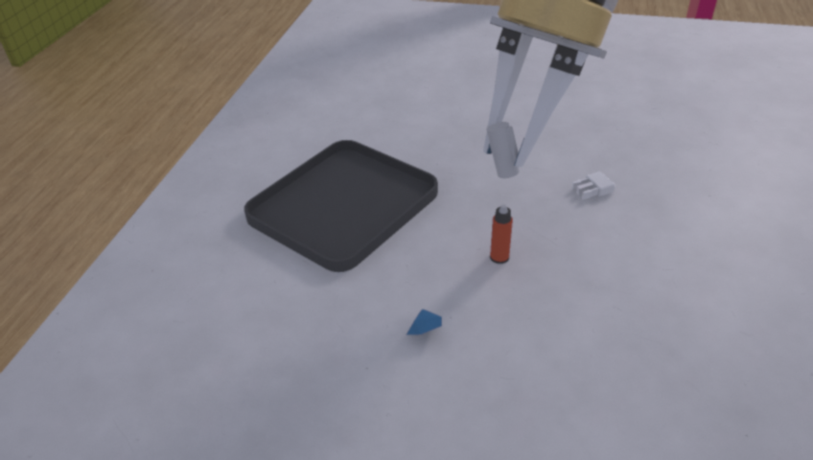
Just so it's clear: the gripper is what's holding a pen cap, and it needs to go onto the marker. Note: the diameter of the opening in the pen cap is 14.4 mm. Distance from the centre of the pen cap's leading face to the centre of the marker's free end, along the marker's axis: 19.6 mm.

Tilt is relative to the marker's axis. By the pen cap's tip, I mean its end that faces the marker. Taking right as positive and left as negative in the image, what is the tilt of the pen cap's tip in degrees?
16°
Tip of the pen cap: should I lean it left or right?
Left.
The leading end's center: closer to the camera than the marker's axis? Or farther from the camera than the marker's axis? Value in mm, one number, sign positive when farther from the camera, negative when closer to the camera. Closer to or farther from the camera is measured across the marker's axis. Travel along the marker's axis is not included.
17.7
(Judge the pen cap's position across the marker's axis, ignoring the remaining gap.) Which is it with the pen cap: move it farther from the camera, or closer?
Move it closer to the camera, 17.7 mm.
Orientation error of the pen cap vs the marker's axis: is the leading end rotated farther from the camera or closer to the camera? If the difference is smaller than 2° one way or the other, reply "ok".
closer
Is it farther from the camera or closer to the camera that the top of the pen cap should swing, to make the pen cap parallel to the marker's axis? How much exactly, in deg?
11° closer
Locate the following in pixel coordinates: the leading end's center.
(508, 173)
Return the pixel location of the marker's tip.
(503, 205)
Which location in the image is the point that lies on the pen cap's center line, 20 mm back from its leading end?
(503, 151)
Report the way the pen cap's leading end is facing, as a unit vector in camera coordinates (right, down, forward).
[0.28, 0.85, 0.44]
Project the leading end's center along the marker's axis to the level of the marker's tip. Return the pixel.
(507, 192)
